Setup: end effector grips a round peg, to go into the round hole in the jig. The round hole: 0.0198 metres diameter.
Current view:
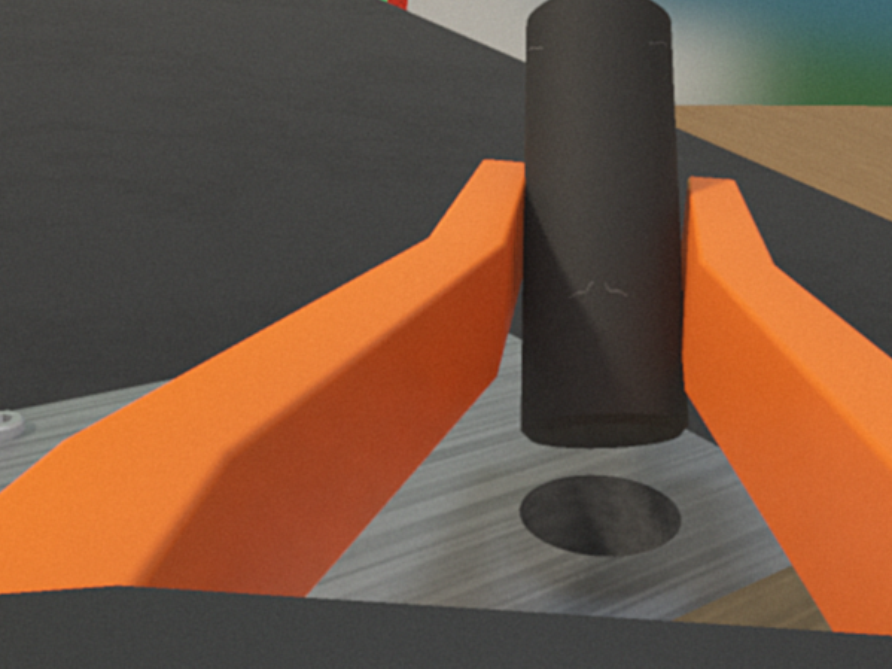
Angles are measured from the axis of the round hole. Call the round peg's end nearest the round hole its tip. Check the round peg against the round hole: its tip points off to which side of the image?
Right

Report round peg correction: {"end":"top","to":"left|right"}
{"end":"top","to":"right"}

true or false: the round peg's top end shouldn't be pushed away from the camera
true

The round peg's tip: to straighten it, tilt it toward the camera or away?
Away, by 34°.

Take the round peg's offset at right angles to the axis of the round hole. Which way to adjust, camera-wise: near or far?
Far.

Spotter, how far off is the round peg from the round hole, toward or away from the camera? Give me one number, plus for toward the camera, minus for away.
+8.4 mm

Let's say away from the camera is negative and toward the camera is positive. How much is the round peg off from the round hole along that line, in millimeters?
+8.4 mm
